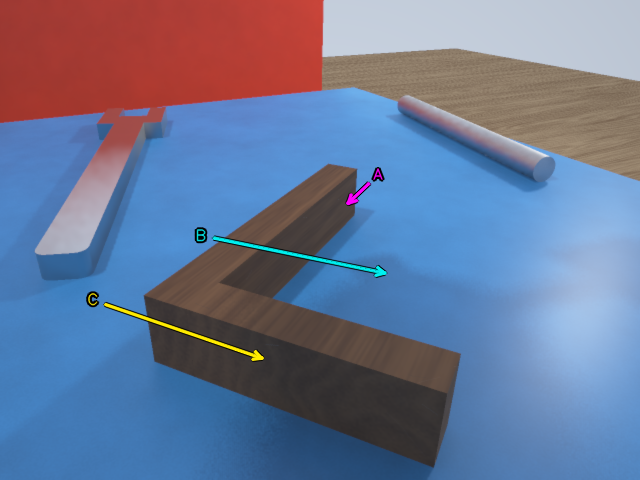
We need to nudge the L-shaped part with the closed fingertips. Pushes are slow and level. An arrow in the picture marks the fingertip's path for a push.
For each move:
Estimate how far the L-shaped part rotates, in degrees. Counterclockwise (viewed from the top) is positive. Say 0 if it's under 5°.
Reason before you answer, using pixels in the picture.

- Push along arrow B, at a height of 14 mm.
Center of mass: (288, 278)
Path: (214, 238) to (384, 273)
Looking along the push, its line passes 23 mm left of the center of mass.
Pushing on the left turns it clockwise.
Answer: -35
